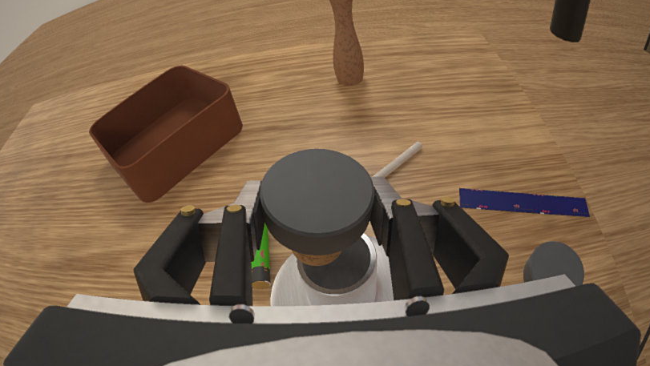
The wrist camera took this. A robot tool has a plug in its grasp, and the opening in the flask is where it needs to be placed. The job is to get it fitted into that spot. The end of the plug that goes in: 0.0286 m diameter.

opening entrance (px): (336, 258)
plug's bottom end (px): (316, 242)
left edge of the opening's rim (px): (302, 265)
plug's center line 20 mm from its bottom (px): (317, 215)
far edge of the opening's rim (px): (329, 230)
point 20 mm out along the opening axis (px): (331, 233)
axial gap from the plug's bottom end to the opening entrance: 3.6 mm
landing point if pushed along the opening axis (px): (317, 246)
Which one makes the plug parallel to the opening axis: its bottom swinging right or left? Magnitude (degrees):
8° right
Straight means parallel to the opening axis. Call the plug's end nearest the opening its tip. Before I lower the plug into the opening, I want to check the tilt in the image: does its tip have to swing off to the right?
Yes
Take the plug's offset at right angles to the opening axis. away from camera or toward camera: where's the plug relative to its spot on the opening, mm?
away from camera, 7.5 mm
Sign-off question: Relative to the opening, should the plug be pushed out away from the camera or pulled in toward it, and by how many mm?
In toward the camera, 7.5 mm
